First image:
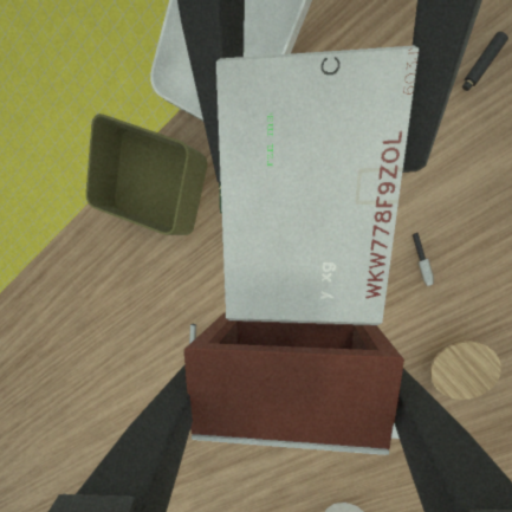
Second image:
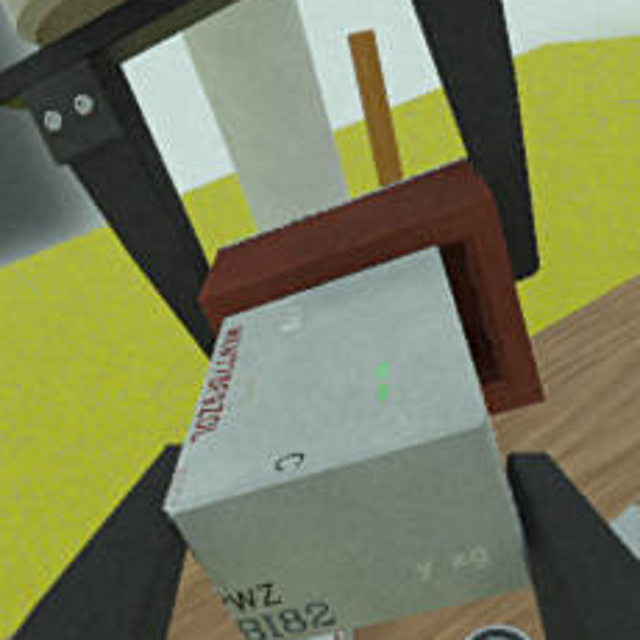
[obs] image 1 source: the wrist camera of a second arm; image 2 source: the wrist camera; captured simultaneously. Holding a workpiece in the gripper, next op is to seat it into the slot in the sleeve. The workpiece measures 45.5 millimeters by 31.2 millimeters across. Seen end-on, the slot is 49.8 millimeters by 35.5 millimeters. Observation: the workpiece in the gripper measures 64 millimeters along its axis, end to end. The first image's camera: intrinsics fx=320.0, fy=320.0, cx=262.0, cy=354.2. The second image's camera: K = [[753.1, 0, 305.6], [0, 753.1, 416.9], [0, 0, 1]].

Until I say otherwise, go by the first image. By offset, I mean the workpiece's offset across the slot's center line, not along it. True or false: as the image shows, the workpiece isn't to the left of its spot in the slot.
True
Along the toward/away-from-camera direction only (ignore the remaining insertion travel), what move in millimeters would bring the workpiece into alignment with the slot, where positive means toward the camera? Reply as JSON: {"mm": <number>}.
{"mm": -7}
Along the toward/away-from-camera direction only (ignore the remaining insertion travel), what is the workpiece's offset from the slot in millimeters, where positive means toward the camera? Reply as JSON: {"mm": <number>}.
{"mm": 7}
